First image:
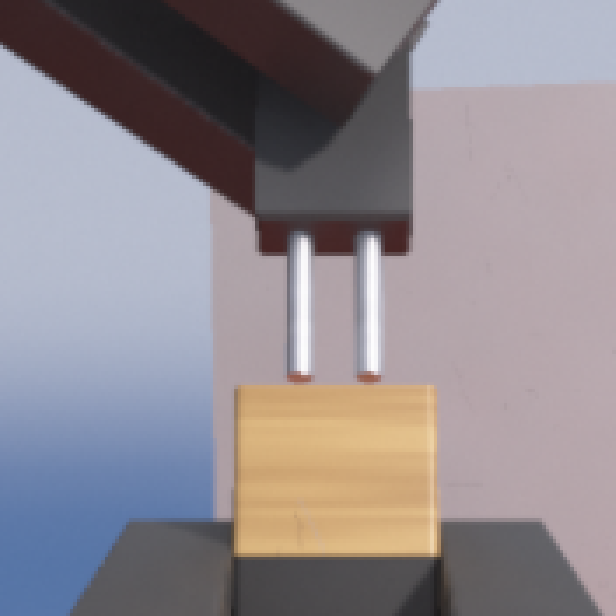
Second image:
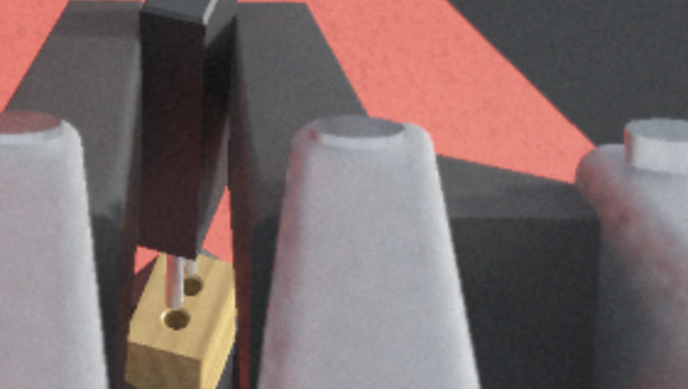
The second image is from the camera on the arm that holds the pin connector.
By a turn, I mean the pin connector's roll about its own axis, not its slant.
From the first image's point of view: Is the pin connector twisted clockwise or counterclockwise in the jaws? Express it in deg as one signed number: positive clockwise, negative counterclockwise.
-17
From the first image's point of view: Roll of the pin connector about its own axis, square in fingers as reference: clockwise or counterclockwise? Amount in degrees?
17 degrees counterclockwise
